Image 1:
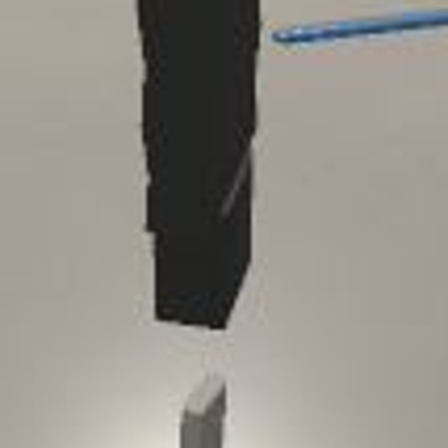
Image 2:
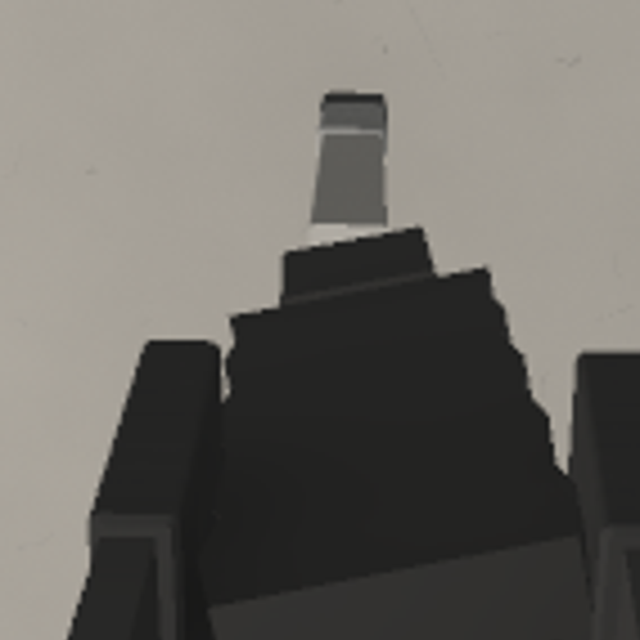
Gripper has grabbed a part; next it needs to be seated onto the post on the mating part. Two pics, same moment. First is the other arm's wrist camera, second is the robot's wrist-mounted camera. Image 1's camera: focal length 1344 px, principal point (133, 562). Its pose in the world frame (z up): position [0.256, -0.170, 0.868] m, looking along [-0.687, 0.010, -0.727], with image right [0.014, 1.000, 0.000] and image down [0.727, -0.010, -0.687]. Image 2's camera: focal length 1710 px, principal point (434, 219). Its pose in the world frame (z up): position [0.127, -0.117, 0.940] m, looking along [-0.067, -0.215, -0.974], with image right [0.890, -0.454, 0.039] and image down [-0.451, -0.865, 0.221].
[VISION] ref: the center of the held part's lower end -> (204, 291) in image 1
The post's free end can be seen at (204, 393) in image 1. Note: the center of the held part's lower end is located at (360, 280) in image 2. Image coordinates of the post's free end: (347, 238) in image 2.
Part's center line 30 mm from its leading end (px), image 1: (203, 83)
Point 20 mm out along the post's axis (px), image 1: (210, 277)
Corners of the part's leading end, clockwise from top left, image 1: (184, 253), (251, 262), (224, 332), (154, 322)
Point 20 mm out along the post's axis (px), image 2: (346, 281)
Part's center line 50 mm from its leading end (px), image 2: (382, 453)
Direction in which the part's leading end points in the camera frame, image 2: [-0.08, -0.24, 0.97]
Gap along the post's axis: 18.5 mm
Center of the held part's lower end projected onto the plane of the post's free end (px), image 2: (360, 240)
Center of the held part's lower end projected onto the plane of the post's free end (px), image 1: (199, 398)
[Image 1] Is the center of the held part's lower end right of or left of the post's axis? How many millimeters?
Left, 0.8 mm
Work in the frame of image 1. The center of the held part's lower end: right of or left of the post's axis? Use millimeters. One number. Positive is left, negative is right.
0.8
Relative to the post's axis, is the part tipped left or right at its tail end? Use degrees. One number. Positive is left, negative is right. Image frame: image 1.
2
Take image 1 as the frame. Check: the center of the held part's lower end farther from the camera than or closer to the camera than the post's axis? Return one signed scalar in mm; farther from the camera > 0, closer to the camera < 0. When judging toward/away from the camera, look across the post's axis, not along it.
-1.3
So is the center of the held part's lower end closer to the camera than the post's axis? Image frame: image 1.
Yes
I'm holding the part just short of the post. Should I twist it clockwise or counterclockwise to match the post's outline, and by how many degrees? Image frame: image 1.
Clockwise, 12 degrees.
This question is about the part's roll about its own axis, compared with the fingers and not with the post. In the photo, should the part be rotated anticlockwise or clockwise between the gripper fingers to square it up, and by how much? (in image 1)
It should be rotated 12° clockwise between the fingers.
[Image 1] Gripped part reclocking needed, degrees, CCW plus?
-12°
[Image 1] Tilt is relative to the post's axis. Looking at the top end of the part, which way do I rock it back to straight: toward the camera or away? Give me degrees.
Away from the camera, 2°
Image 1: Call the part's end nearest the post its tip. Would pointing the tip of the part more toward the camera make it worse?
No
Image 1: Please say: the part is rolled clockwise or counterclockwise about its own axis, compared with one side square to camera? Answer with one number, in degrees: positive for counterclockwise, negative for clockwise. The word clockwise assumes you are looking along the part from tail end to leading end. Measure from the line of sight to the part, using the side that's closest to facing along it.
-14
